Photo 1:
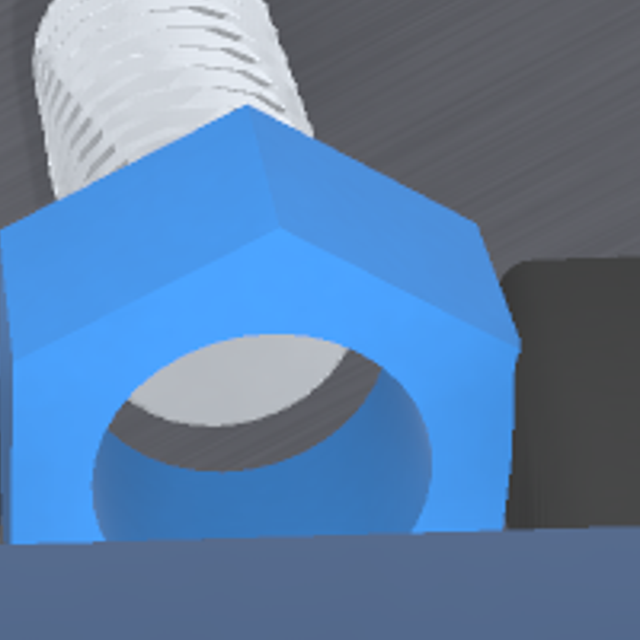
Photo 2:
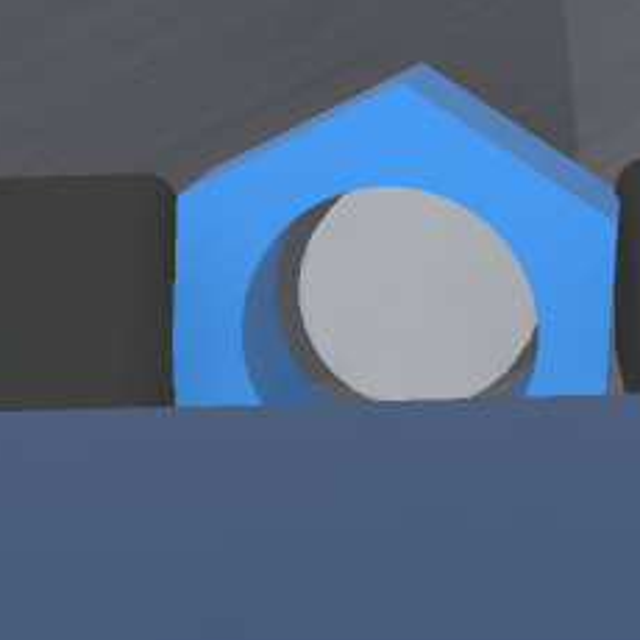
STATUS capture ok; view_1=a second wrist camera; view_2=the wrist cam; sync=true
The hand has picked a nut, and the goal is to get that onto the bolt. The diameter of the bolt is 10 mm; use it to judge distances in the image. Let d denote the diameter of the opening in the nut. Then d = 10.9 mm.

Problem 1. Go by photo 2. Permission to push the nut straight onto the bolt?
Yes. It's lined up and straight, so guide it straight on.

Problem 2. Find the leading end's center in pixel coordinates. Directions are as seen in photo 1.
[231, 340]

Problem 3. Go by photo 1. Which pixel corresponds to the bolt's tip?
[225, 315]

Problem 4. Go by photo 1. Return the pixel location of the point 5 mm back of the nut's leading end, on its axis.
[249, 419]

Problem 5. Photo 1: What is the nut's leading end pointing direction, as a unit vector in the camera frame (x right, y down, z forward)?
[-0.10, -0.55, 0.83]

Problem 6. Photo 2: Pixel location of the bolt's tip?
[415, 293]

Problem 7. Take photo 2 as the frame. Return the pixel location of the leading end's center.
[411, 294]

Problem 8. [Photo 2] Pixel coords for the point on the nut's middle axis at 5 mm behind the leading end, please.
[398, 317]

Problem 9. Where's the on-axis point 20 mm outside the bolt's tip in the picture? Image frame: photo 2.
[339, 392]

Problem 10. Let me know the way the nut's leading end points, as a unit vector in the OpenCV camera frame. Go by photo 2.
[0.12, -0.18, 0.98]

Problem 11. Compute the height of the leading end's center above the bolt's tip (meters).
0.0013 m

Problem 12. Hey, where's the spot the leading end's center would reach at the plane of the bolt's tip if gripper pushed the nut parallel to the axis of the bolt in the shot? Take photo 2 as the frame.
[415, 288]

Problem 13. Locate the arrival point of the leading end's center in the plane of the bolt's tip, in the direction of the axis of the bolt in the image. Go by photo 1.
[225, 319]
